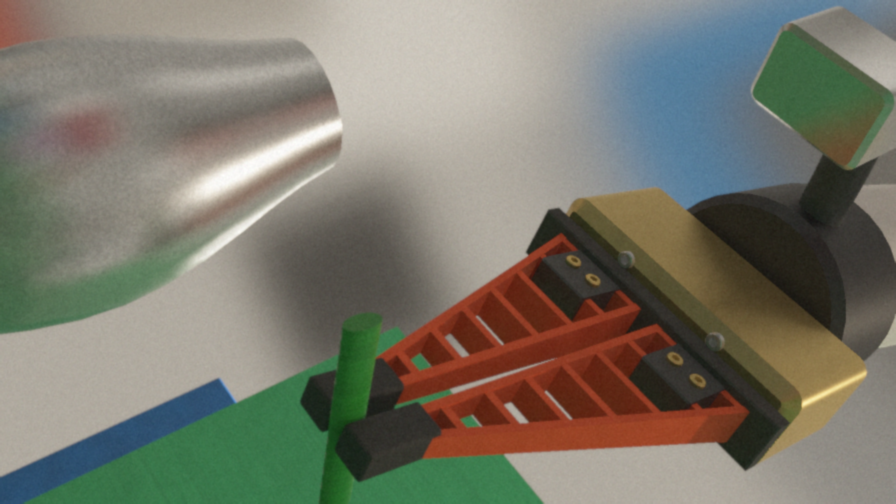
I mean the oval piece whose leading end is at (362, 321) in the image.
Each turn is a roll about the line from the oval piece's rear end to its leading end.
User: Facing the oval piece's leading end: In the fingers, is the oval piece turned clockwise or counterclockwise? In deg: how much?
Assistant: Clockwise, 10°
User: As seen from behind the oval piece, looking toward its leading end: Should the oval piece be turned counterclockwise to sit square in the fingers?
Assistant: No
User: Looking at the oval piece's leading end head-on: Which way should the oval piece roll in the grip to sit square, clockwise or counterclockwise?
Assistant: Counterclockwise
